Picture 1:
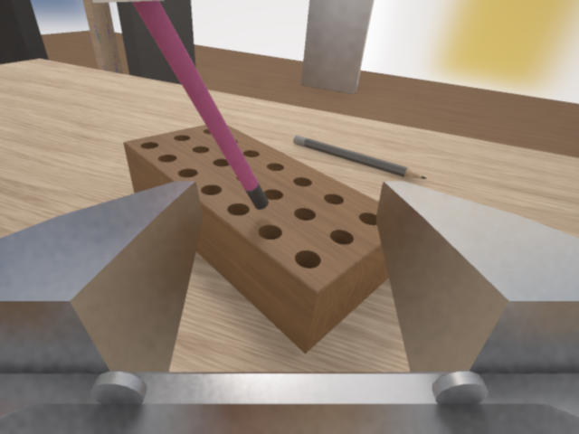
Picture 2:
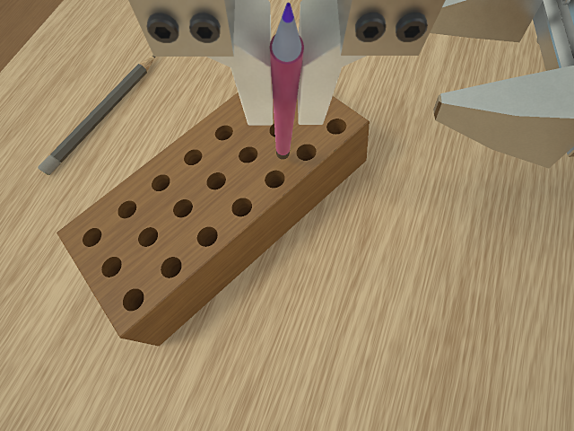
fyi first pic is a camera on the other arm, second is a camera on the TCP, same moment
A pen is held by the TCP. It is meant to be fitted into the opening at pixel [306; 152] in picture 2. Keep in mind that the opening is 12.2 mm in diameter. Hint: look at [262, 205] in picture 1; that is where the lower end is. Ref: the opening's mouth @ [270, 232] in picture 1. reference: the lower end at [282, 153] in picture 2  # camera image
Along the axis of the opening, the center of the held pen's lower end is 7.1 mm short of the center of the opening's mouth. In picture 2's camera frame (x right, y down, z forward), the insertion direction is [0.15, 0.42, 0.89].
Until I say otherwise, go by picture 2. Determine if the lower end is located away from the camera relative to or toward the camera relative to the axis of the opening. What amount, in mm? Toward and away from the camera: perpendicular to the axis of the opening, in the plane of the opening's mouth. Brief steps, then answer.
Picture 2: lower end at [282, 153], opening at [306, 152]
Picture 1: lower end at [262, 205], opening at [270, 232]
Let g be the gap along the axis, d the offset away from picture 2's camera, and s the offset to the right in picture 2
s ≈ -13.7 mm
In picture 2 it looks 2.1 mm out along the axis: 0.58 g + 0.81 d + 0.04 s = 2.1
In picture 1 it looks -4.9 mm across the axis (right is positive): 0.97 d + 0.23 s = -4.9
Solving: g = 7.1 mm, d = -1.8 mm
Final answer: toward, 1.8 mm
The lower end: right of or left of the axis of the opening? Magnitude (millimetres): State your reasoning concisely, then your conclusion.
Lower end at [282, 153], opening at [306, 152]
Gap along the axis ≈ 7.1 mm
Pushed straight in, it lands at [284, 159]
Its miss has a component of 22.7 px left
Scale that way ≈ 1.65 px/mm
Offset = 22.7 / 1.65 = 13.8 mm
Final answer: left, 13.8 mm
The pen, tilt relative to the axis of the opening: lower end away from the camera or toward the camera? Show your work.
If it were straight, the pen would be seen about 36° from end-on
It's seen about 10° from end-on
Its rear end leans 36 - 10 = 26° toward the camera, so its lower end points away from the camera
Final answer: away
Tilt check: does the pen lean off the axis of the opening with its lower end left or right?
left
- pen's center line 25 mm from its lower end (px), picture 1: [242, 169]
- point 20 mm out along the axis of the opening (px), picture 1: [272, 198]
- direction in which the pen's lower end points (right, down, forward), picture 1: [0.33, 0.65, 0.68]
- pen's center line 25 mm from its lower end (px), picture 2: [283, 144]
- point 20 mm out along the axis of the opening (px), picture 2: [302, 131]
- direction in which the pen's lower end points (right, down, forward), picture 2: [-0.02, 0.01, 1.00]
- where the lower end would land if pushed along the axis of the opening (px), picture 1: [262, 216]
